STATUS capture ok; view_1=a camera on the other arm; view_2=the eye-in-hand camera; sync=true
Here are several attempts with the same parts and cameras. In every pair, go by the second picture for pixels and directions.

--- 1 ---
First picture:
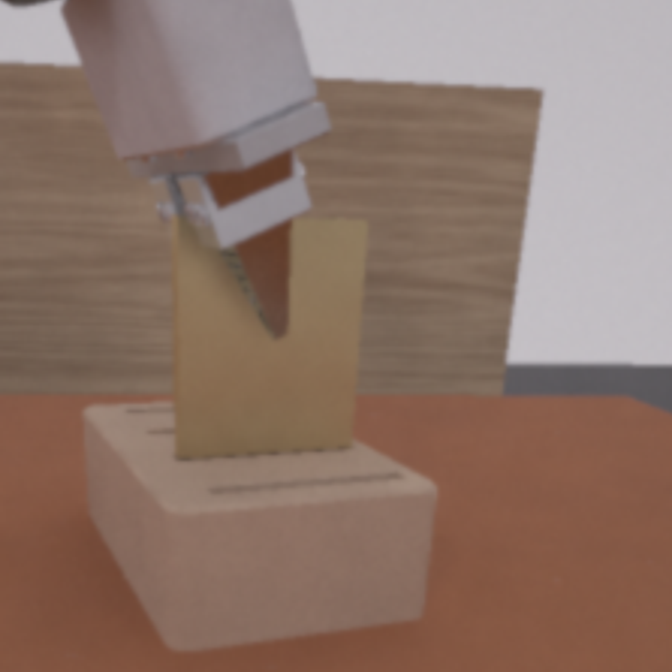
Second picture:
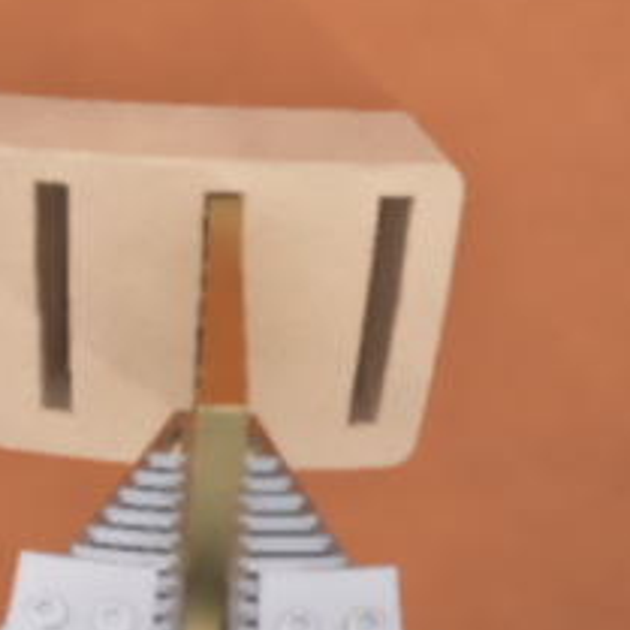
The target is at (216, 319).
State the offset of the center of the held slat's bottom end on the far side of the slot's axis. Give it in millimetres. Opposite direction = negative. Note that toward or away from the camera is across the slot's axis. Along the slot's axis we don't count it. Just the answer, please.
0.0
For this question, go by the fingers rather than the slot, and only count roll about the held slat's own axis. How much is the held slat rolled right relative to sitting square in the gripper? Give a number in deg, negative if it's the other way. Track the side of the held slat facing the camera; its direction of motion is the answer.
0
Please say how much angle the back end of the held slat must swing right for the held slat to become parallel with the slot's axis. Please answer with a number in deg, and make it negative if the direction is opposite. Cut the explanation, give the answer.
0
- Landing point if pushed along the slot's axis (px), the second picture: (216, 319)

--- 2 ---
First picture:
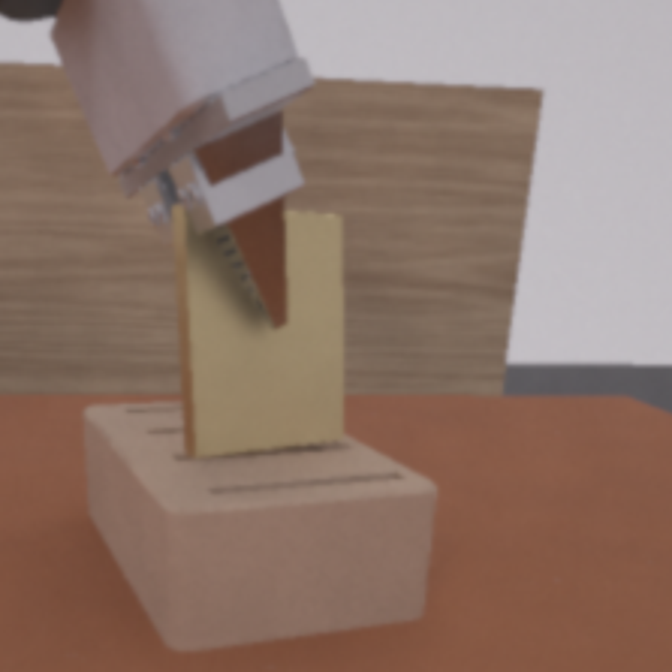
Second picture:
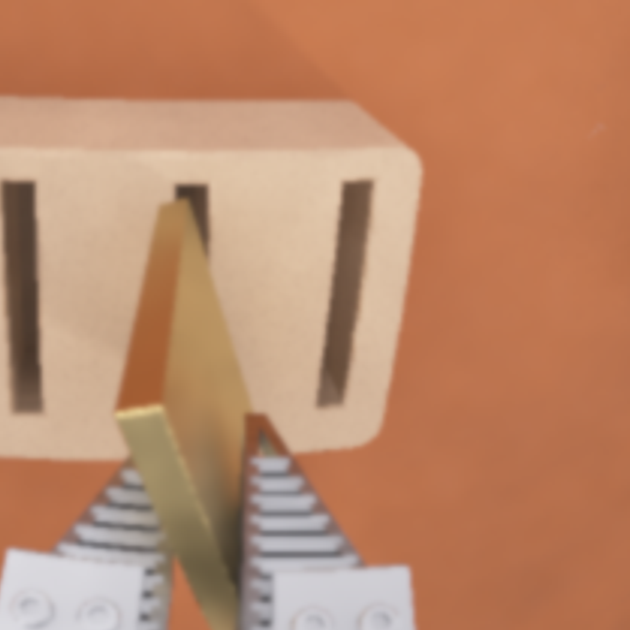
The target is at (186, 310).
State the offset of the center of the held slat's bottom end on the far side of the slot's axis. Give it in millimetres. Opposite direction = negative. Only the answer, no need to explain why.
1.9
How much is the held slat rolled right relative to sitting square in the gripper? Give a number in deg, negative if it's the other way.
-18
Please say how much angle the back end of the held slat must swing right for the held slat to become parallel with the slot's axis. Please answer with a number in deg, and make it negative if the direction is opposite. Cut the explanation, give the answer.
8
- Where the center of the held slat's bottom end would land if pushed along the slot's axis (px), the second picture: (209, 314)

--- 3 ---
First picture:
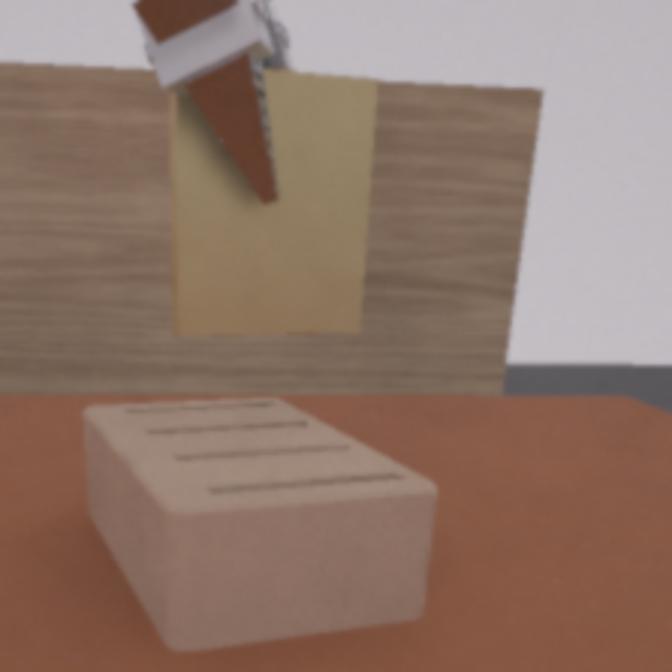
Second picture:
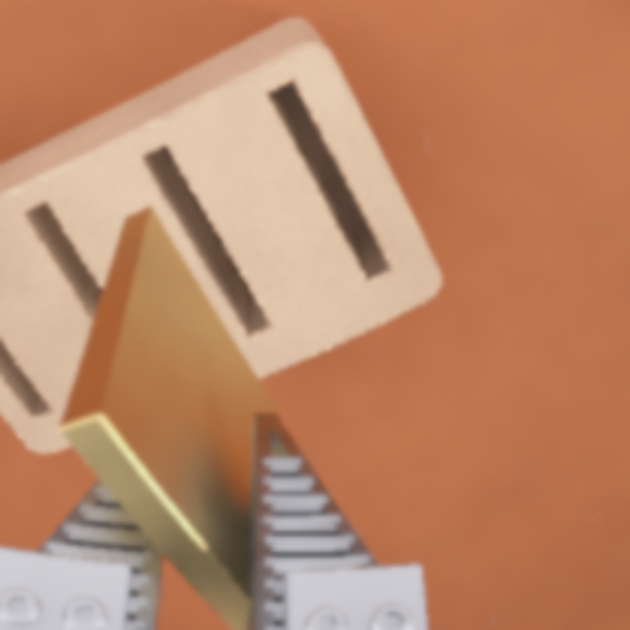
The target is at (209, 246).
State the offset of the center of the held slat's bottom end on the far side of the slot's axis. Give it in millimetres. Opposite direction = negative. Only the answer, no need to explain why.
0.0
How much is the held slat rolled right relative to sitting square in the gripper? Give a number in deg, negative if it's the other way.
-30
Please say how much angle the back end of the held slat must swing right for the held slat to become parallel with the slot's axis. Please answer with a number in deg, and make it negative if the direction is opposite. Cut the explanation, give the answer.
0
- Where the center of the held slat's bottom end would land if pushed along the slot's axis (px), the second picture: (209, 246)

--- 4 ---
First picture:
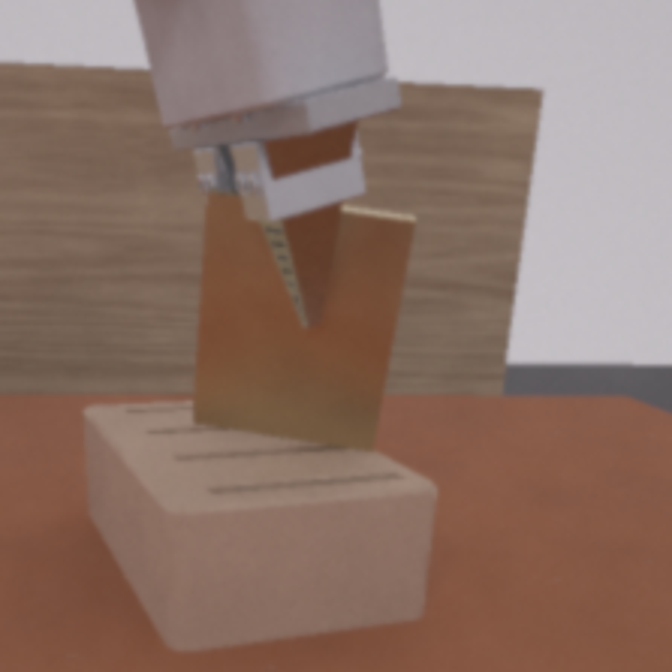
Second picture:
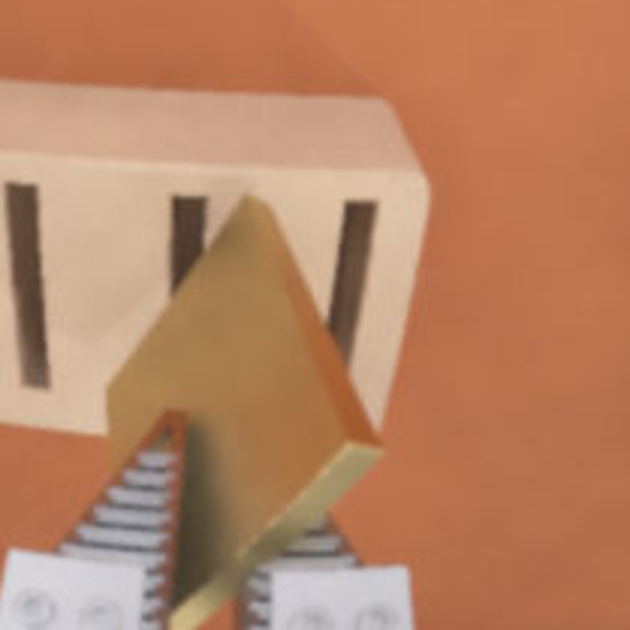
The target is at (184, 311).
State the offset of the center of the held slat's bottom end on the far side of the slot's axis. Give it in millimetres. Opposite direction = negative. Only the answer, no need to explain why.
-5.5
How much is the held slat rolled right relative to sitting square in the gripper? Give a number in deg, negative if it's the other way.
29
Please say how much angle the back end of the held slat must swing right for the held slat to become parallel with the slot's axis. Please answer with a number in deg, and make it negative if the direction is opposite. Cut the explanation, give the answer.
-10
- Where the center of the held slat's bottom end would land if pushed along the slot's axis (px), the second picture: (184, 290)

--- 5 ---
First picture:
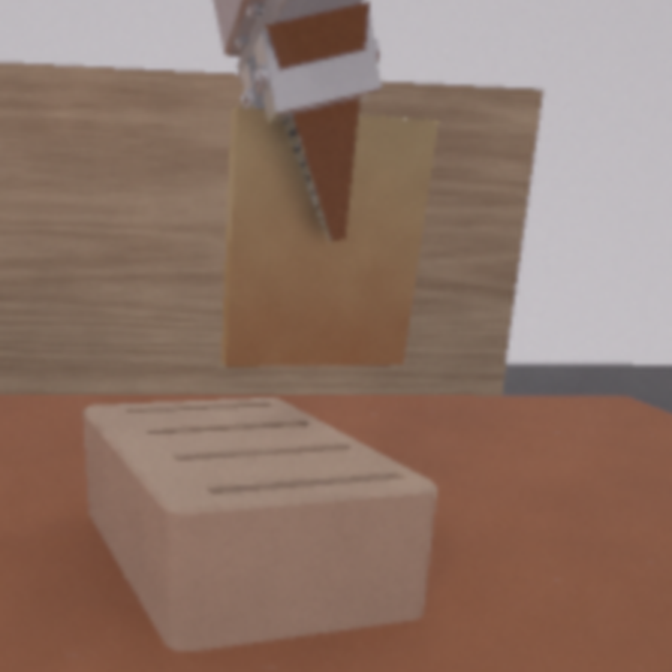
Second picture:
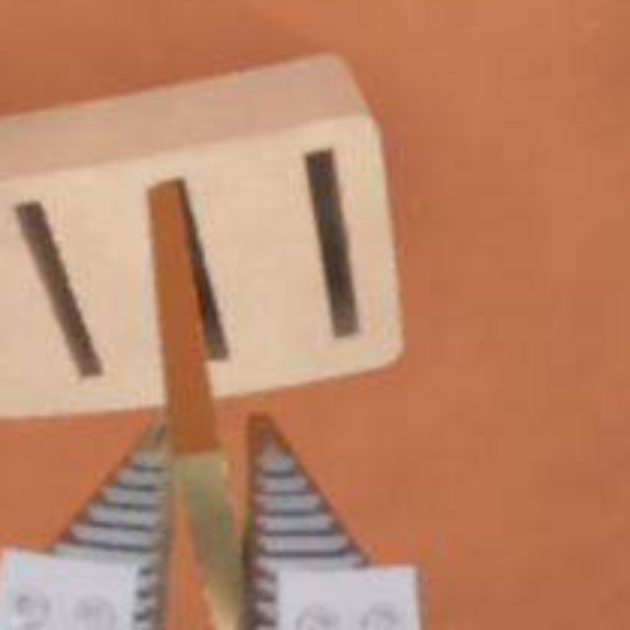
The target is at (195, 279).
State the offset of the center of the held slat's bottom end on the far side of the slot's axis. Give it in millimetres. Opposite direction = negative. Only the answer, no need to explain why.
-13.9
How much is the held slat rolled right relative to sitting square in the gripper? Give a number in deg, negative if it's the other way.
-10
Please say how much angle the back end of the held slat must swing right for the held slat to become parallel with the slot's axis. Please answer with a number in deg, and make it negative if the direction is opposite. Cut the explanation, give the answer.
-6
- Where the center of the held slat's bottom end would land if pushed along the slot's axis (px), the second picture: (184, 231)
